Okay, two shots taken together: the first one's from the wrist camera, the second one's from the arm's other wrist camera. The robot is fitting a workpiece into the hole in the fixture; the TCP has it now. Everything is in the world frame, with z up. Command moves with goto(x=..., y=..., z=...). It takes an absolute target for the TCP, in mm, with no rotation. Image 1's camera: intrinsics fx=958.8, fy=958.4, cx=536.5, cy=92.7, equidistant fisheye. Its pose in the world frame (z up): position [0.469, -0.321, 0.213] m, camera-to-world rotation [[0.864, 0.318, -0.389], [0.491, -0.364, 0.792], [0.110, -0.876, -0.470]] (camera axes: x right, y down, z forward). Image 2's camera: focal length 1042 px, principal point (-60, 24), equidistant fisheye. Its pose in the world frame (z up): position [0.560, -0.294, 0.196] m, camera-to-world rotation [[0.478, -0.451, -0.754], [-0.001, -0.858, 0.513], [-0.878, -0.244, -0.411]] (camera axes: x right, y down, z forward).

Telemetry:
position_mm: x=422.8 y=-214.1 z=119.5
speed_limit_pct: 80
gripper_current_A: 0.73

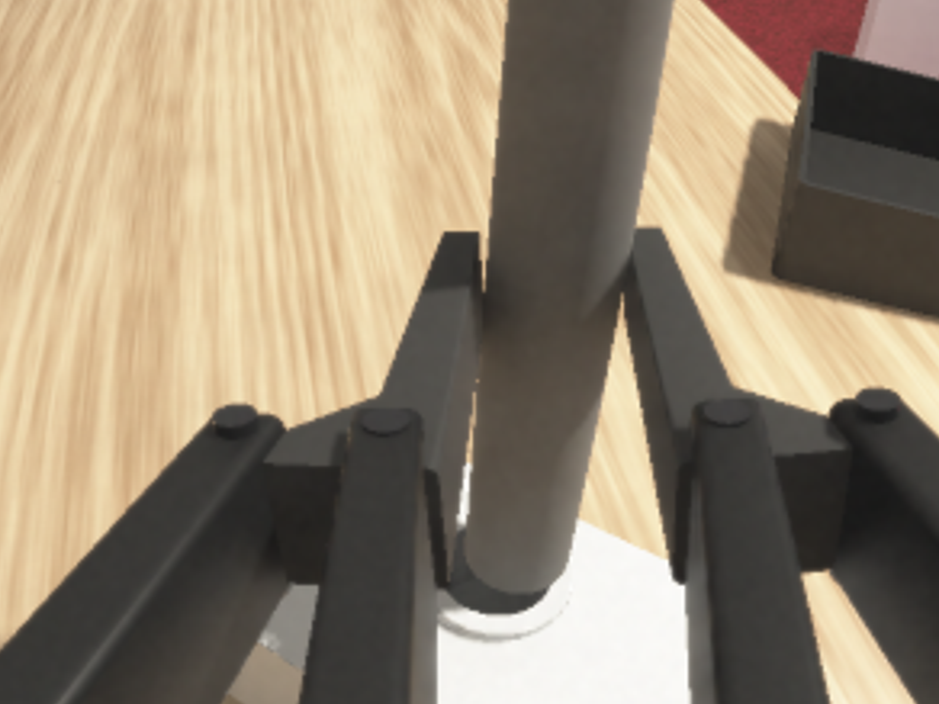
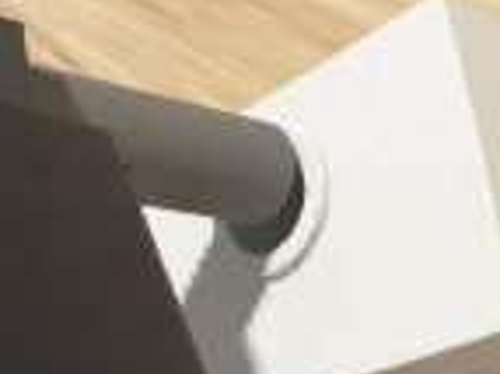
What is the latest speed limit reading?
80%

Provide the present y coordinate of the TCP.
-214.1

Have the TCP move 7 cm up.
goto(x=422.8, y=-214.1, z=189.5)

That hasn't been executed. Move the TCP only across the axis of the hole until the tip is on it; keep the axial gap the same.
goto(x=420.7, y=-218.4, z=119.5)
